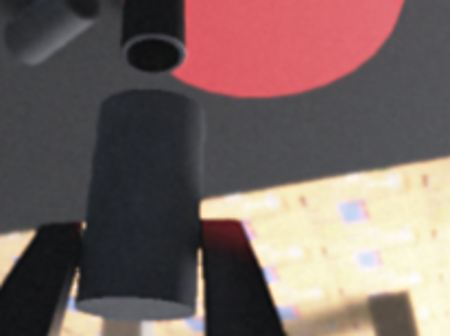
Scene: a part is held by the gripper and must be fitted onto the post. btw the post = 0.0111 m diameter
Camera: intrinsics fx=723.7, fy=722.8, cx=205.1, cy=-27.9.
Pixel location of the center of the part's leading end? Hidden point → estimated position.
[151, 111]
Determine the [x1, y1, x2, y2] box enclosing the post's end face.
[119, 34, 186, 76]
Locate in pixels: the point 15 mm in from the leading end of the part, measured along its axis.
[144, 208]
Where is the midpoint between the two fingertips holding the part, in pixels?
[141, 232]
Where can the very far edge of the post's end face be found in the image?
[152, 76]
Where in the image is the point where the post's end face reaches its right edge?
[186, 56]
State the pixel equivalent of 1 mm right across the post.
6.0
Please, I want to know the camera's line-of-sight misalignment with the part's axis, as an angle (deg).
65.9
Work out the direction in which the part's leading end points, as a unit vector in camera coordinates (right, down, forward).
[0.03, -0.82, 0.58]
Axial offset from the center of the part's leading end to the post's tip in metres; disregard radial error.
0.0111 m
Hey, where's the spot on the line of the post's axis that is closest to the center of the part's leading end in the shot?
[151, 112]
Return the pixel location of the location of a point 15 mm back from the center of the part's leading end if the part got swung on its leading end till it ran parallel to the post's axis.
[149, 201]
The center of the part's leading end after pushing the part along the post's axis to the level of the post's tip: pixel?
[153, 55]
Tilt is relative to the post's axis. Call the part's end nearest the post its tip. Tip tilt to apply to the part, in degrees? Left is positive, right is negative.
+2.8°
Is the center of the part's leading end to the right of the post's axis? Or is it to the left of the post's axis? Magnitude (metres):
0.0000 m
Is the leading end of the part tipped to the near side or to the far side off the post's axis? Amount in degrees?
10.4 degrees to the near side
